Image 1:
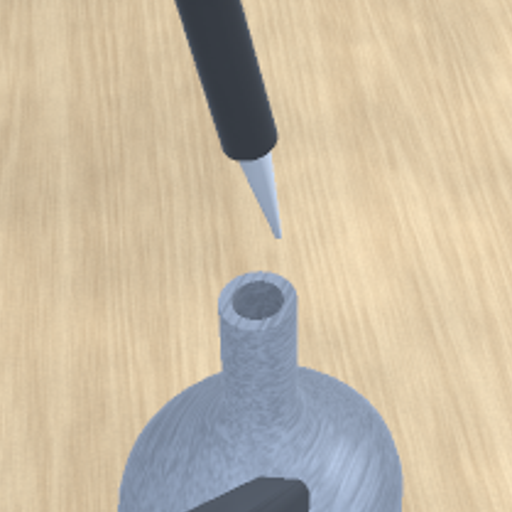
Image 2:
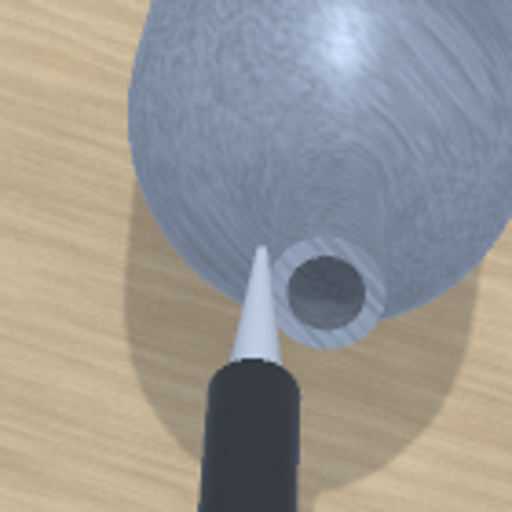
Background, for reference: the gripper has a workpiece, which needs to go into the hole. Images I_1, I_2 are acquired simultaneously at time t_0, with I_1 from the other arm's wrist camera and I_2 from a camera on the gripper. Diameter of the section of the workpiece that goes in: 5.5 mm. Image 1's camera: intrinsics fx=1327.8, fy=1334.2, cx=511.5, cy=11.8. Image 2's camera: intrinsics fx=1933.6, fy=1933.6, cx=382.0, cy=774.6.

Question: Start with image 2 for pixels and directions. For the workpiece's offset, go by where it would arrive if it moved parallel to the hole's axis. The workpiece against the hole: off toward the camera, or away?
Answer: toward the camera

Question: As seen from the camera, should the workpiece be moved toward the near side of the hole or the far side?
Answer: far

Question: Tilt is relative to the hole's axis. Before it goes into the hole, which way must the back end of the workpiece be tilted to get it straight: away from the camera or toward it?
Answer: The back end must be tilted 11° toward the camera.

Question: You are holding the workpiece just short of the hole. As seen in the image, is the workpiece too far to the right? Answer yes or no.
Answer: No

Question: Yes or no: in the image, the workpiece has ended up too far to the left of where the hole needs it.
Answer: Yes
